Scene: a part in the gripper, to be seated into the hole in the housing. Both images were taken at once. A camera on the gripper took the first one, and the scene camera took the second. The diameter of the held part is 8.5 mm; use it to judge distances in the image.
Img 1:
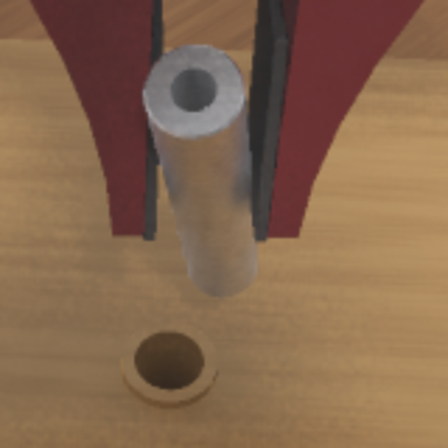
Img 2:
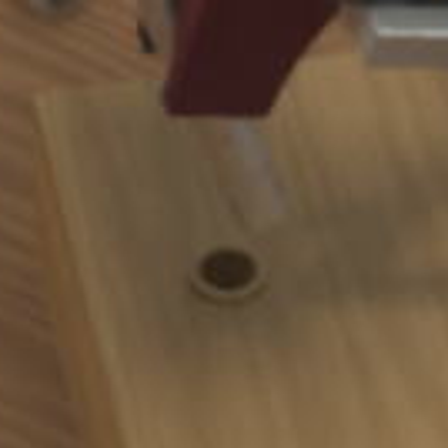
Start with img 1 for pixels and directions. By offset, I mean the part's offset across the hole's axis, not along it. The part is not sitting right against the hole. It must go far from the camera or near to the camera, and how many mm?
Near to the camera, by 3.7 mm.

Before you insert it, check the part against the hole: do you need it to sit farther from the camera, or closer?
Closer

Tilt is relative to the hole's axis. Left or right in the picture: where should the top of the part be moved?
Right

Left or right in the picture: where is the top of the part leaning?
Left

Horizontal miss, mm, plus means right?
5.3 mm

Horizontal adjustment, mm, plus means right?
-5.3 mm

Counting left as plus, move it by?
5.3 mm

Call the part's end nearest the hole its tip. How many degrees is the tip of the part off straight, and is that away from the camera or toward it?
21°, away from the camera

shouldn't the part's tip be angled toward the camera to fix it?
yes

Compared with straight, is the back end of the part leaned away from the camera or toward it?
Toward the camera
